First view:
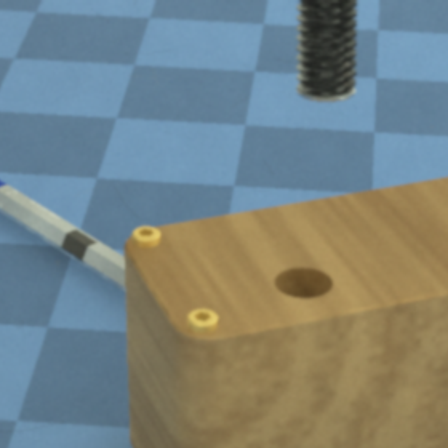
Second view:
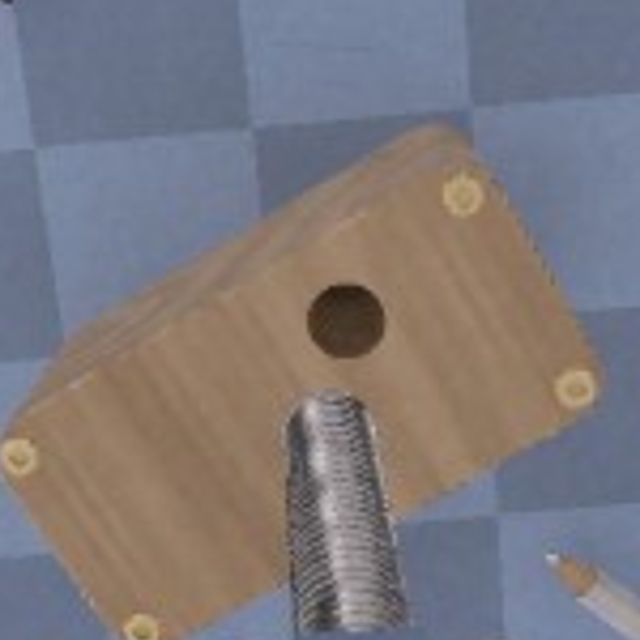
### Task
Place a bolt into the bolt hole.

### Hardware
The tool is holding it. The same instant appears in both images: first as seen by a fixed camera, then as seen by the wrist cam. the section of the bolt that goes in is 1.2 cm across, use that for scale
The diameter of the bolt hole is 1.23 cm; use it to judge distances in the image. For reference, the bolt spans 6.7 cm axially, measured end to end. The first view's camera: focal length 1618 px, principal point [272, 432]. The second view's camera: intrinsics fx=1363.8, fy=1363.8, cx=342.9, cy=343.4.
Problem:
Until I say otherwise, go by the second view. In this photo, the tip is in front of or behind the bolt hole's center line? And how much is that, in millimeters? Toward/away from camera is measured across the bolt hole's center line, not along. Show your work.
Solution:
The second view: tip at [329, 430], bolt hole at [346, 321]
The first view: tip at [326, 93], bolt hole at [303, 282]
Let g be the gap along the axis, d the offset away from the second view's camera, and s the offset to the right in the second view
s ≈ -2.3 mm
In the second view it looks 13.8 mm out along the axis: 0.26 g + 0.97 d + 0.02 s = 13.8
In the first view it looks 36.9 mm out along the axis: 0.85 g + 0.52 d + 0.06 s = 36.9
Solving: g = 41.7 mm, d = 3.1 mm
=> Behind, 3.1 mm
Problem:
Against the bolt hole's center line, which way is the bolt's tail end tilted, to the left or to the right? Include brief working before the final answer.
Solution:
Tip at [329, 430]
30 mm back along its center line: [344, 561]
If it were straight, that would be at [327, 525]
The difference has a component of 16.4 px to the right
At about 9.43 px/mm, that's 16.4 / 9.43 = 1.7 mm
Its tail end leans asin(1.7 / 30) = 3° that way, so its tip points to the left
=> Right
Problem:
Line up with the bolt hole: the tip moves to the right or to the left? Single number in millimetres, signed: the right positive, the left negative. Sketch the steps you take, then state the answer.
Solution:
Tip at [329, 430], bolt hole at [346, 321]
Gap along the axis ≈ 41.4 mm
Pushed straight in, it lands at [331, 342]
Its miss has a component of 15.1 px to the left
Scale that way ≈ 6.43 px/mm
Offset = 15.1 / 6.43 = 2.3 mm
=> 2.3
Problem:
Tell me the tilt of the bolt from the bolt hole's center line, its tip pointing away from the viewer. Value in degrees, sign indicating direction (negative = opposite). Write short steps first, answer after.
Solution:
If it were straight, the bolt would be seen about 19° from end-on
It's seen about 28° from end-on
Its tail end leans 28 - 19 = 9° away from the viewer, so its tip points toward the viewer
=> -9
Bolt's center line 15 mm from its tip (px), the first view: [326, 16]
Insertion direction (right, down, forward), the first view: [-0.03, 0.80, 0.60]
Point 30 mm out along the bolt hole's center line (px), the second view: [347, 379]
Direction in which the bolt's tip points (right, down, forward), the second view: [-0.06, -0.41, 0.91]
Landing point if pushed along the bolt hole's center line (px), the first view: [316, 275]
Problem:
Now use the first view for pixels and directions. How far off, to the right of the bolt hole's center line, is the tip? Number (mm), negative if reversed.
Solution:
2.7
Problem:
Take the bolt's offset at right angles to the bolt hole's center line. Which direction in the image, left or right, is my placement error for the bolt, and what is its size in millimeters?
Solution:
Right, 2.7 mm
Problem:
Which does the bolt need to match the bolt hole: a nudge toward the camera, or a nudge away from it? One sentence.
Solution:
It needs a nudge toward the camera.
